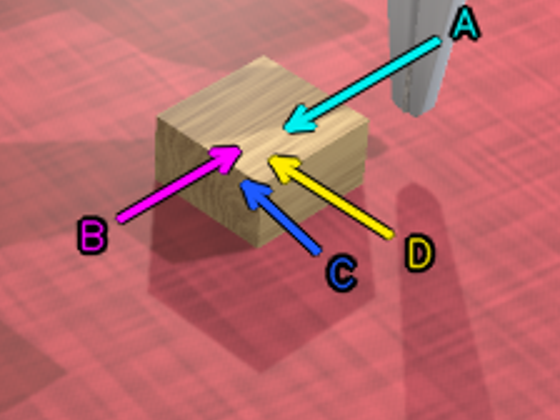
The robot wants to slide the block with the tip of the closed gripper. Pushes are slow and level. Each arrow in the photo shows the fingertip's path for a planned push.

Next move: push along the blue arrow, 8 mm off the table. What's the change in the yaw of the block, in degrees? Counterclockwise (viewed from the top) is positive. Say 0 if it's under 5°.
-22
